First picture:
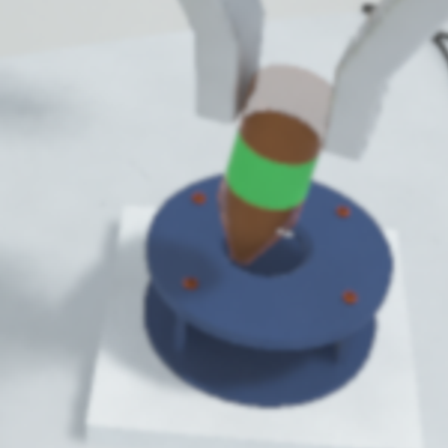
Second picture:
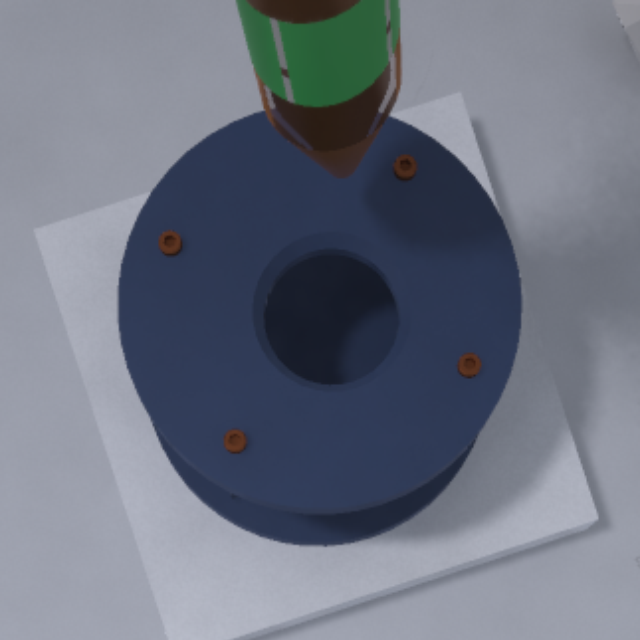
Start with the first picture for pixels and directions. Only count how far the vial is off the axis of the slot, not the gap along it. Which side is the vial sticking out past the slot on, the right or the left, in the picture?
left
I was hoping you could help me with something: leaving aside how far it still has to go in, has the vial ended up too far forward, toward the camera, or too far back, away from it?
forward
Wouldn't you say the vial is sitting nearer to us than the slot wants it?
Yes
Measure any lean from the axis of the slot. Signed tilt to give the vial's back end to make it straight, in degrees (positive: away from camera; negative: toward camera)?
+2°
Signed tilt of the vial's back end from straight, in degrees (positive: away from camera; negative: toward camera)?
-2°
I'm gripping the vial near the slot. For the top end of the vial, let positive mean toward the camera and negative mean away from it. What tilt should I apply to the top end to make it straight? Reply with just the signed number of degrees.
-2
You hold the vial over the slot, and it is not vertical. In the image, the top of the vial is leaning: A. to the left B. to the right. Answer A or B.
B
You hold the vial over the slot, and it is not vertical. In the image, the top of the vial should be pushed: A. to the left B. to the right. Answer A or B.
A
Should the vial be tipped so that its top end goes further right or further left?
left
